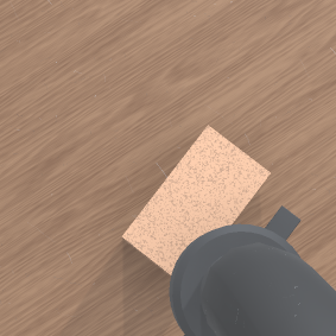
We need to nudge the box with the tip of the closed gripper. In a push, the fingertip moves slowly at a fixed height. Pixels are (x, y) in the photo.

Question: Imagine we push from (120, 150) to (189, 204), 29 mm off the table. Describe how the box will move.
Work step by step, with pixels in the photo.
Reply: In the photo, it goes mostly right.
The center of mass is at (193, 207).
The push's line passes through the center of mass.
Pushing right, through the center of mass, slides it with almost no turn.
Answer: It slides along with almost no turn.
